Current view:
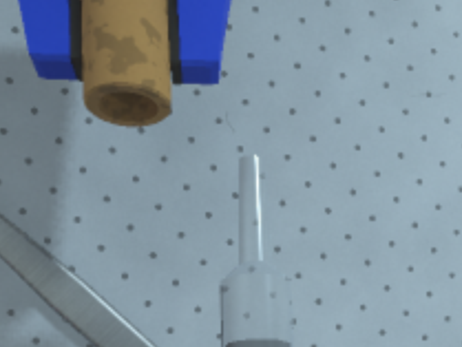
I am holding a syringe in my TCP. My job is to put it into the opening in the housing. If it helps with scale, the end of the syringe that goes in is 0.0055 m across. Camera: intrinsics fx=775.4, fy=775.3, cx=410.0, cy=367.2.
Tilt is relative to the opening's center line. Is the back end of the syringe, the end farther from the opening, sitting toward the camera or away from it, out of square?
Away from it
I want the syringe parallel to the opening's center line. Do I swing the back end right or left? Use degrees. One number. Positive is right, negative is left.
1
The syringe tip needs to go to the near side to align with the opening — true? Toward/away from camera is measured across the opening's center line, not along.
yes
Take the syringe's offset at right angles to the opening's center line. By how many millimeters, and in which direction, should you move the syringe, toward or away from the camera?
8 mm toward the camera
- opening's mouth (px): (128, 107)
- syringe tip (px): (251, 161)
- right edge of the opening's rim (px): (158, 108)
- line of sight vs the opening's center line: 60°
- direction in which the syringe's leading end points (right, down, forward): [-0.06, -0.98, 0.16]
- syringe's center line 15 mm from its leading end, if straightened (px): (257, 245)
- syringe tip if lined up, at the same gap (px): (129, 135)
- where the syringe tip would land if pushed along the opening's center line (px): (250, 135)
